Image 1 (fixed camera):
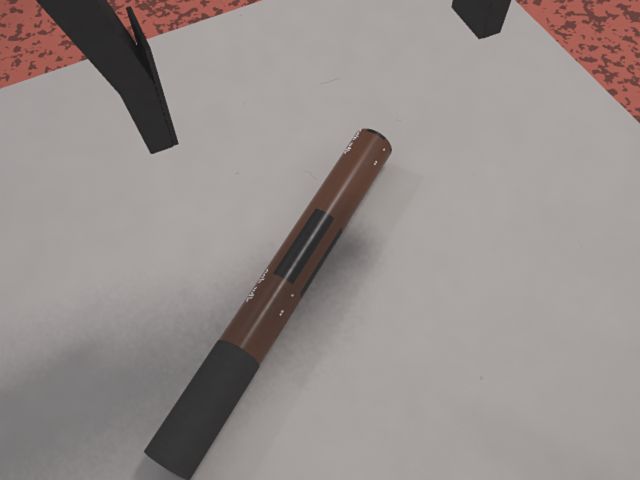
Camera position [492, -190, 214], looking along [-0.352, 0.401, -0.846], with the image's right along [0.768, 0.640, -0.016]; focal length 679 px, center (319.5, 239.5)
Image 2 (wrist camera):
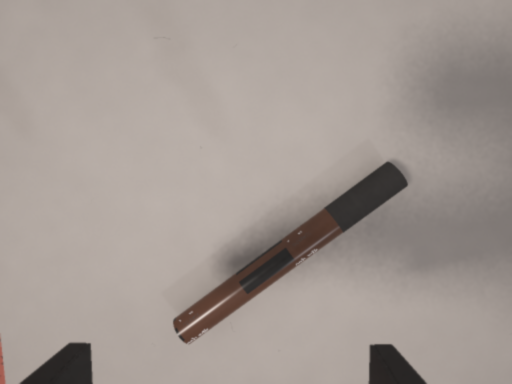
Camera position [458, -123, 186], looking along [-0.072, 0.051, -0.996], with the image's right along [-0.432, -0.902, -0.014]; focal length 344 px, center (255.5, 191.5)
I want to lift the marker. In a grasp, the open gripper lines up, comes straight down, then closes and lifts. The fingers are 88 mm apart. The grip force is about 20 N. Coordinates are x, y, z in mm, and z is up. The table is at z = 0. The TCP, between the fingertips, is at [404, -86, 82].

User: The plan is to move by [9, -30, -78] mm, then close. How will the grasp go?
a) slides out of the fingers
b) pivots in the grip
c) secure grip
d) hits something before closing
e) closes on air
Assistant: c

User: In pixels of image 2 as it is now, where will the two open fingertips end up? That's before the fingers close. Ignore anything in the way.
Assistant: [203, 244] and [367, 244]
